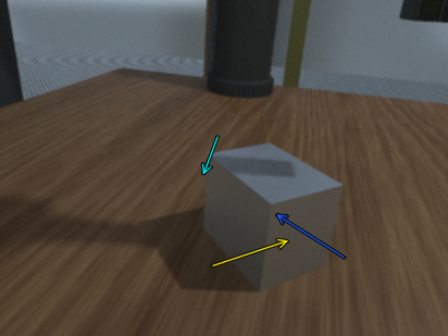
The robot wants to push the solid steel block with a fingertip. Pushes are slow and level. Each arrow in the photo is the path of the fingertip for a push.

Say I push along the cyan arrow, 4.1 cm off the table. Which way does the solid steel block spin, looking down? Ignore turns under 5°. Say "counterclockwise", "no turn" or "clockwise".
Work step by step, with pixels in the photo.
The push goes from [217, 136] to [203, 173].
In the photo, it goes mostly down.
The center of mass is at [265, 209]. Projected to the push's height, it's at [269, 176].
The push's line passes left of the center of mass.
Pushing down, left of the center of mass, turns it counterclockwise.
Answer: counterclockwise
